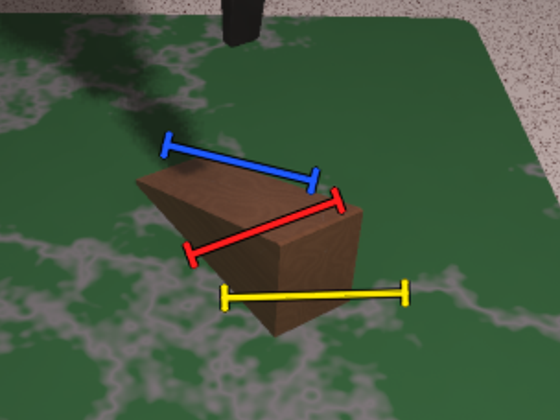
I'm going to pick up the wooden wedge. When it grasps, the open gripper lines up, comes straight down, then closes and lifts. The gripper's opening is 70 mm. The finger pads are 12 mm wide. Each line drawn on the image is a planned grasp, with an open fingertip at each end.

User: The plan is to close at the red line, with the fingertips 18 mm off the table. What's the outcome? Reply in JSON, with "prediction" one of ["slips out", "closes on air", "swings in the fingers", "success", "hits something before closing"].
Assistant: {"prediction": "success"}
